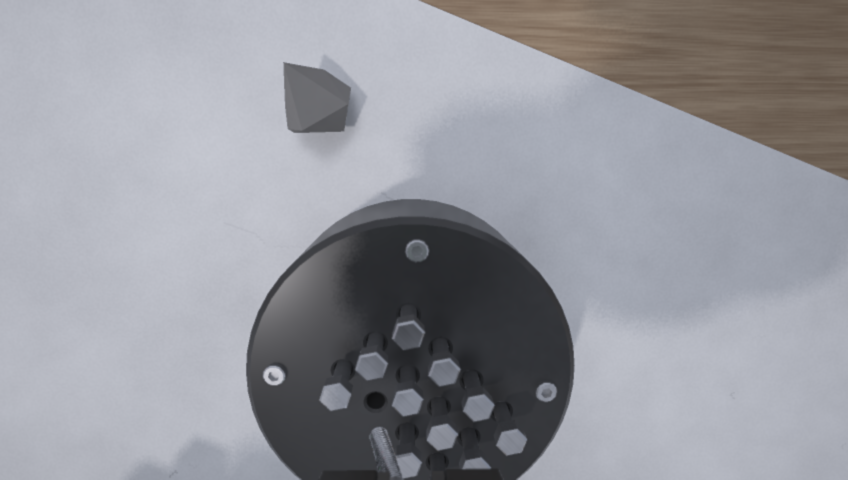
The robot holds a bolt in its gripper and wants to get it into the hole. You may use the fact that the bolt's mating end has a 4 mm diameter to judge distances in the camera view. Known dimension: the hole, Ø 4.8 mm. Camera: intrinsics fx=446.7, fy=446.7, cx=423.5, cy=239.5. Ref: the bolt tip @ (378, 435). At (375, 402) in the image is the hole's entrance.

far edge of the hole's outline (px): (374, 410)
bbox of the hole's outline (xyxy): [366, 393, 385, 410]
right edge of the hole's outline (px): (385, 403)
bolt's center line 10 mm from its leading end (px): (387, 463)
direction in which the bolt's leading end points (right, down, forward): [-0.26, -0.12, 0.96]
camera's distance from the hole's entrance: 12.0 cm
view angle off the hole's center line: 32.1 degrees
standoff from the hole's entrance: 18.4 mm
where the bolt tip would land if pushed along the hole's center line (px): (383, 388)

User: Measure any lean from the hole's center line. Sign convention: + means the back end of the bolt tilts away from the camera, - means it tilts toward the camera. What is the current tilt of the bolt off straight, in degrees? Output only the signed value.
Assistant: -6.6

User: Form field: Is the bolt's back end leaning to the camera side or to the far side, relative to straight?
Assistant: The back end leans 6.6° to the camera side.

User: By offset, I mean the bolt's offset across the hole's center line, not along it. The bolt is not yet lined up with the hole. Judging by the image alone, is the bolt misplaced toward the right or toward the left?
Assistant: Toward the right

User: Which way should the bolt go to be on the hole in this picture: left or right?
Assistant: left

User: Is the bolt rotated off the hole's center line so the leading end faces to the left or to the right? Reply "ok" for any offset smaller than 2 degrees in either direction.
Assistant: left

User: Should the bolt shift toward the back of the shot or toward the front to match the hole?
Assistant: Toward the back

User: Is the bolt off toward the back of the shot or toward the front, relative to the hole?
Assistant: Toward the front
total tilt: 13.9 degrees
